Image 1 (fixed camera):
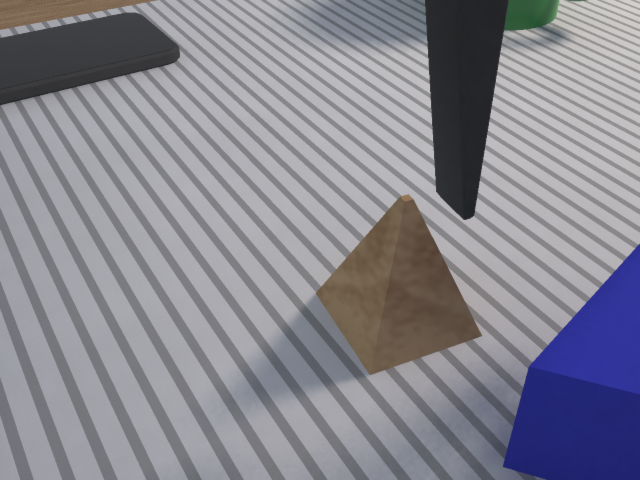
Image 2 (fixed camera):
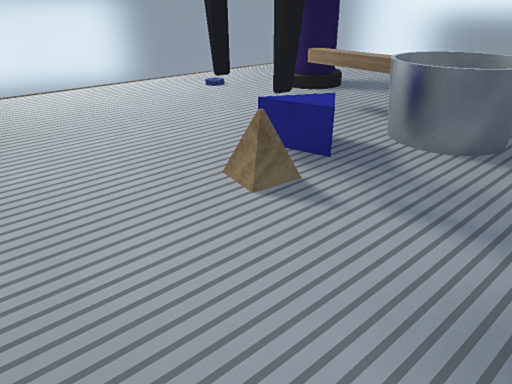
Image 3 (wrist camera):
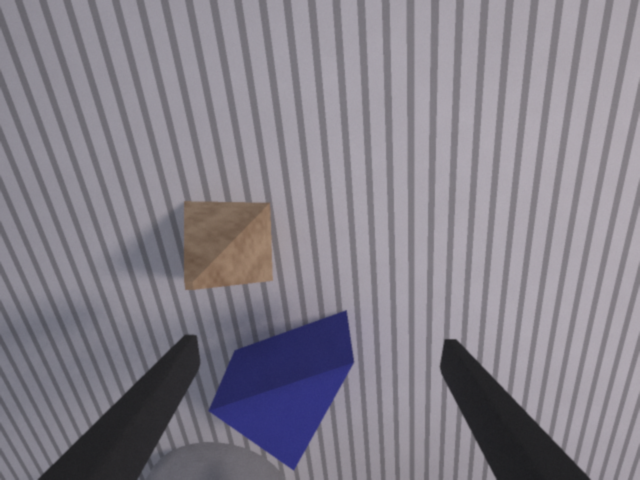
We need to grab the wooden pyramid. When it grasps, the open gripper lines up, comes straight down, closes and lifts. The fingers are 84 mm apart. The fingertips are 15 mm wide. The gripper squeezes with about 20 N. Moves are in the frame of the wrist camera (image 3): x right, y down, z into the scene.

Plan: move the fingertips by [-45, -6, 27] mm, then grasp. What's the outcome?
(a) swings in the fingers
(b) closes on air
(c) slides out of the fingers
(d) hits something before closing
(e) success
b

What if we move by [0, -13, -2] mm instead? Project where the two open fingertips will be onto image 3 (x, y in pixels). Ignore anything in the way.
[196, 311] and [444, 316]

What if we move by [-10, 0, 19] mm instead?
[194, 331] and [398, 335]
